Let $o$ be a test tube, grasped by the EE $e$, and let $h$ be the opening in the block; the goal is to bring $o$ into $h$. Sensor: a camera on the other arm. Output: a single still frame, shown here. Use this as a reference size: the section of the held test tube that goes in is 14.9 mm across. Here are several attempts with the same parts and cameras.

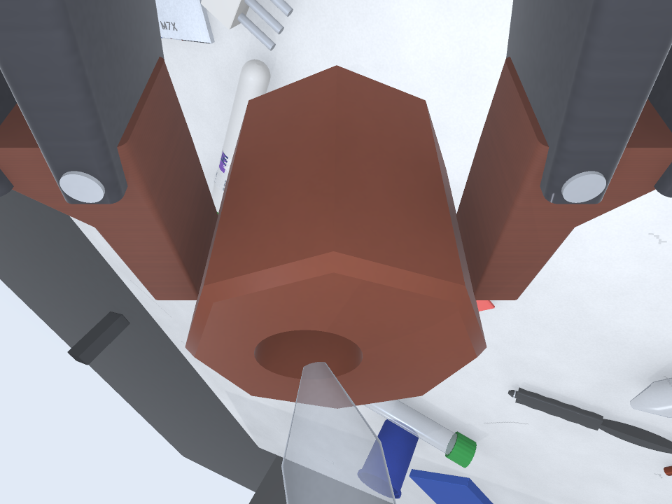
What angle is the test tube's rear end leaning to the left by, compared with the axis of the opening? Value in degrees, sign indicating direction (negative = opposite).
-13.4
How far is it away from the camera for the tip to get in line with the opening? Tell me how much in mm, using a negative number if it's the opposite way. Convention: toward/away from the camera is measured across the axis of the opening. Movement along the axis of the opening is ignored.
-1.7
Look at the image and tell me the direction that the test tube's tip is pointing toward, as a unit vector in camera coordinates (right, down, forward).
[-0.22, -0.85, 0.48]

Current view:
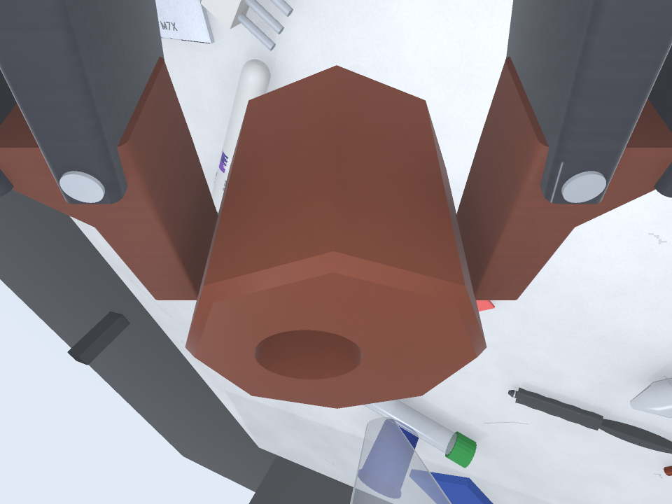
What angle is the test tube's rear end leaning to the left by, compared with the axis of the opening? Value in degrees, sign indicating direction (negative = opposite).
-8.5
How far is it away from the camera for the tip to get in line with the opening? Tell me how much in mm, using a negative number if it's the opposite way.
3.6
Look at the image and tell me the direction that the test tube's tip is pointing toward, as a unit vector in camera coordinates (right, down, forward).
[-0.15, -0.77, 0.62]

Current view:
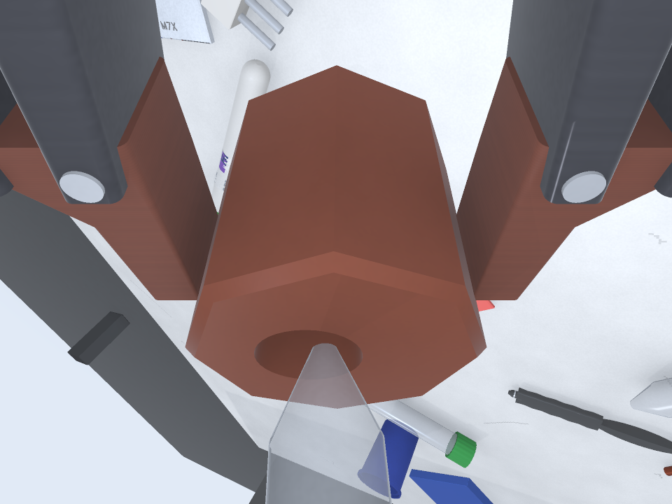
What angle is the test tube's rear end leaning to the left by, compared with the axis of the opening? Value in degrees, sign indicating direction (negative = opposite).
-2.9
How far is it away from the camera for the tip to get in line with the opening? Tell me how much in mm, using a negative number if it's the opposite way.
4.9
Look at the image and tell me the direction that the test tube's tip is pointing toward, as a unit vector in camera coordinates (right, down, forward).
[-0.05, -0.75, 0.66]

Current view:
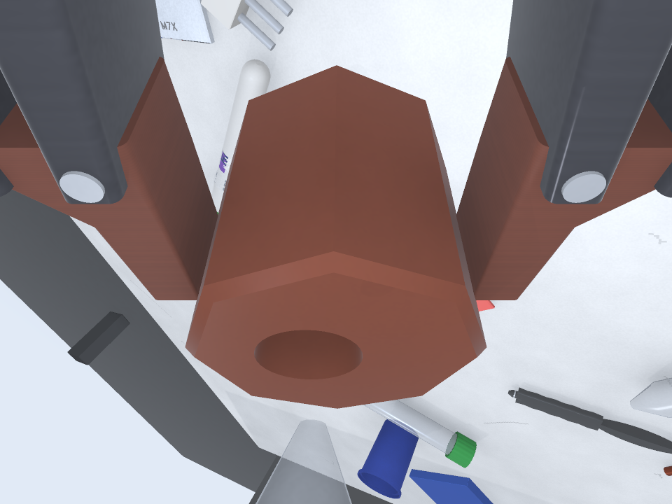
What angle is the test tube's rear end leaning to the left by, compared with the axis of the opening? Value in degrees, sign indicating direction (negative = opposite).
2.9
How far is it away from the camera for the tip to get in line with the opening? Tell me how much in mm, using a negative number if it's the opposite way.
1.3
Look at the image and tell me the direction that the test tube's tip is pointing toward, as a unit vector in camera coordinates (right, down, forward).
[0.05, -0.76, 0.65]

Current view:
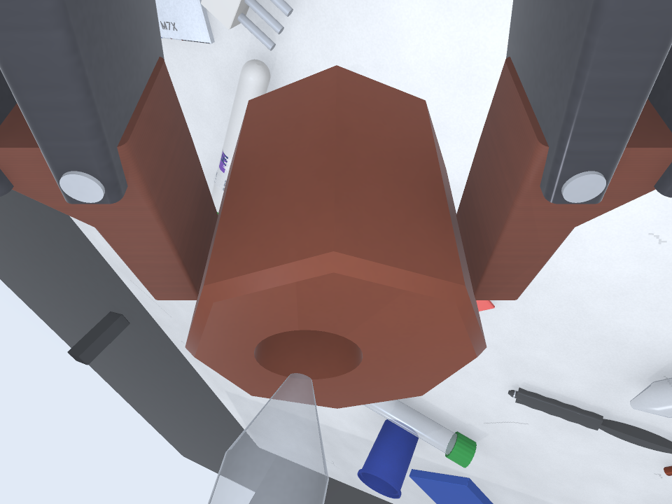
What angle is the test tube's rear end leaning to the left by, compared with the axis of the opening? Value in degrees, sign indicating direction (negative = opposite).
11.0
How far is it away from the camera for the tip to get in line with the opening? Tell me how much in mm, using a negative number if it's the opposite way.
-2.2
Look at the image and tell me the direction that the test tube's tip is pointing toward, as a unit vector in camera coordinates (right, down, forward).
[0.19, -0.75, 0.64]

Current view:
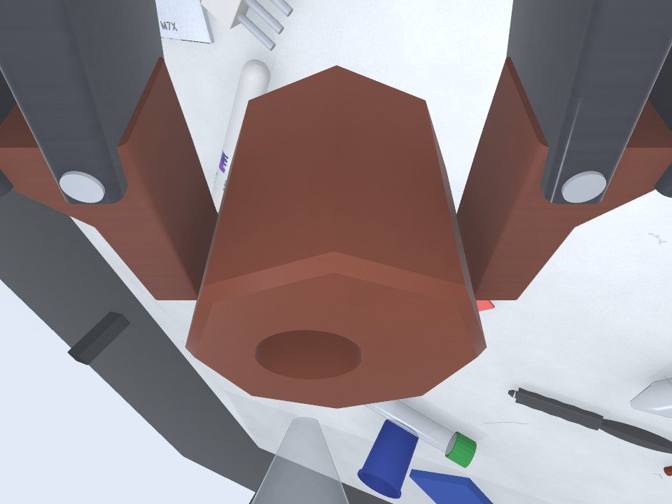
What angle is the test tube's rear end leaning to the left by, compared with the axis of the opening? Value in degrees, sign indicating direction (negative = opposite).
0.0
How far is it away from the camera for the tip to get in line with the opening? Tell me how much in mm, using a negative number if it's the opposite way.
0.0
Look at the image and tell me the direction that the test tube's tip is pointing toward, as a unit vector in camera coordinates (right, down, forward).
[0.00, -0.77, 0.64]

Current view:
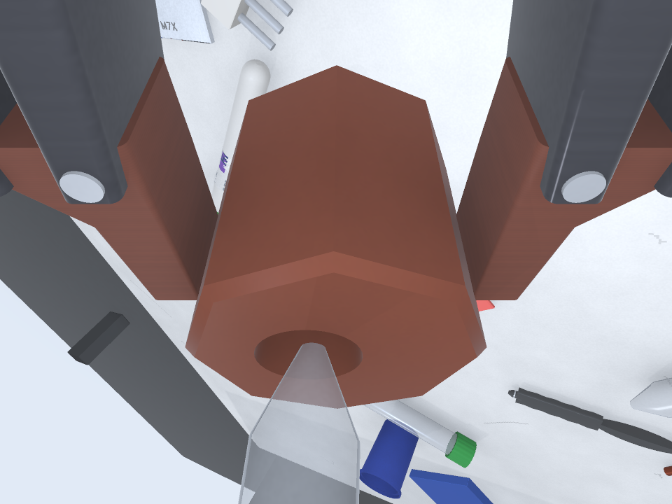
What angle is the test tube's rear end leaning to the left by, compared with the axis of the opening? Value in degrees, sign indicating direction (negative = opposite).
2.3
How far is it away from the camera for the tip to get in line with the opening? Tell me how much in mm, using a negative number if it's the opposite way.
3.7
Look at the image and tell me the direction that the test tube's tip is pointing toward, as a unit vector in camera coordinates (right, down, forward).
[0.04, -0.81, 0.59]
